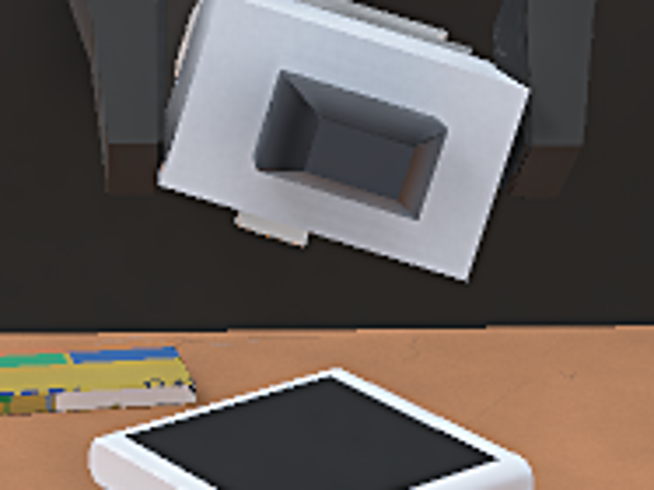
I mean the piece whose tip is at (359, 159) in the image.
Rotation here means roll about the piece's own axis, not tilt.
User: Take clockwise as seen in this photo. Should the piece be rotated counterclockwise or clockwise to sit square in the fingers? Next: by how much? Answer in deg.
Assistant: 17.2° counterclockwise

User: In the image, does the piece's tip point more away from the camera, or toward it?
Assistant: toward

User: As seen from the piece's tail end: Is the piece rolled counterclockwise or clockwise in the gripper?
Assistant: counterclockwise

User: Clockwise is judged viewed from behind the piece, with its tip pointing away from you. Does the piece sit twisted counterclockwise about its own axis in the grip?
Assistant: yes

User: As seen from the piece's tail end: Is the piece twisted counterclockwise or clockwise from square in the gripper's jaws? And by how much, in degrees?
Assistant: 17.2° counterclockwise
